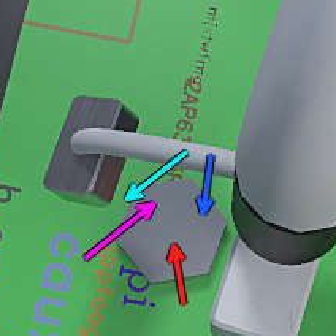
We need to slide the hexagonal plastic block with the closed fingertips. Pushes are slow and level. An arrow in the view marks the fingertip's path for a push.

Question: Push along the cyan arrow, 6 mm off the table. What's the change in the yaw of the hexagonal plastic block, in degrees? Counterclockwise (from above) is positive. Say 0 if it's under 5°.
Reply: 17
